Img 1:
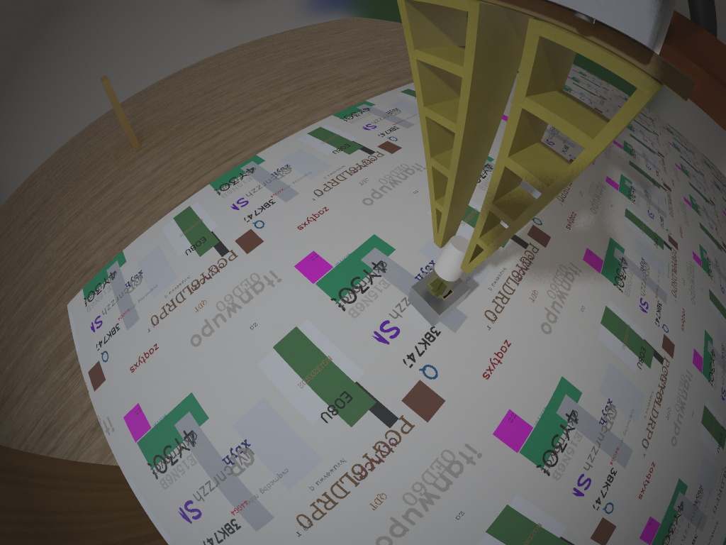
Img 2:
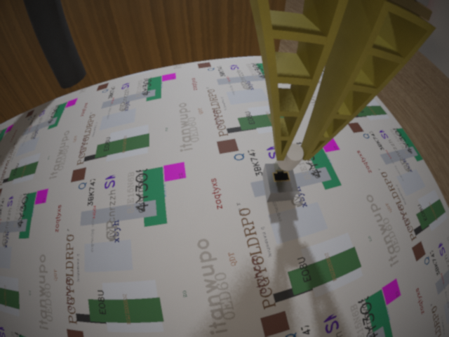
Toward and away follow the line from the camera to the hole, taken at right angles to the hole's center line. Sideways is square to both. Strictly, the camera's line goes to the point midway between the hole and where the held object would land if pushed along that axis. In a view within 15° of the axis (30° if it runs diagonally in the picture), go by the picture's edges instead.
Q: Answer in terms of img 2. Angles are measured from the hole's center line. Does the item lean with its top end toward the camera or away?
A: toward
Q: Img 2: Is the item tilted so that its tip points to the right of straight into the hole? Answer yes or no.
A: no
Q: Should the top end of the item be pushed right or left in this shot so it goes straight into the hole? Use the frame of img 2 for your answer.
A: Left.
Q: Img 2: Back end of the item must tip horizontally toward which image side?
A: Left
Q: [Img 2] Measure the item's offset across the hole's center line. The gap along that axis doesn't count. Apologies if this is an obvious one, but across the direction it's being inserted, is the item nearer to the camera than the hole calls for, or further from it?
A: further
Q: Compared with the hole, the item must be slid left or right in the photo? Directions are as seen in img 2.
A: Right
